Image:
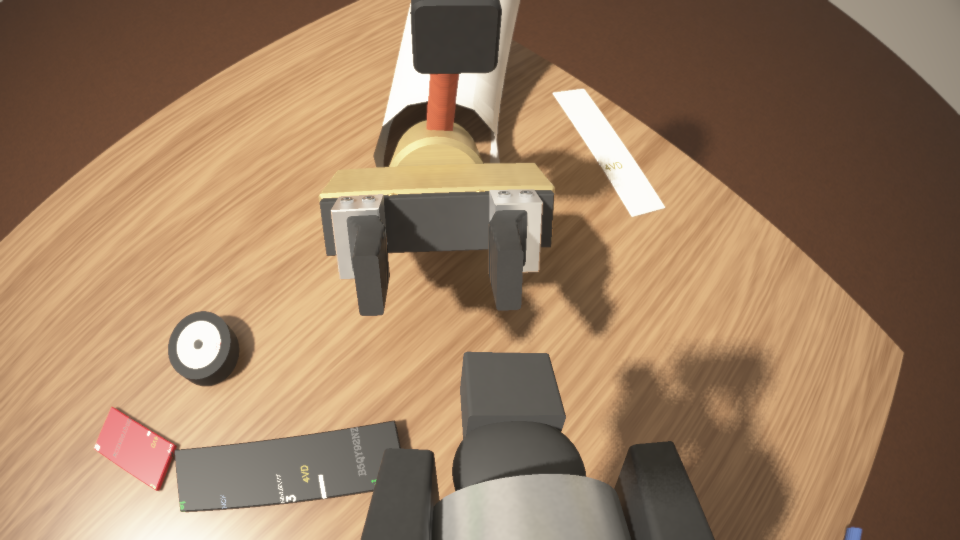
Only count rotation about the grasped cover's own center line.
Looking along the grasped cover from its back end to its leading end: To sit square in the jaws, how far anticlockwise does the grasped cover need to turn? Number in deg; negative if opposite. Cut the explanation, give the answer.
6
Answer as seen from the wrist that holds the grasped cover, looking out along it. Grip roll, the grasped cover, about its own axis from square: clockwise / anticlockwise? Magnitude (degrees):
clockwise, 6 degrees
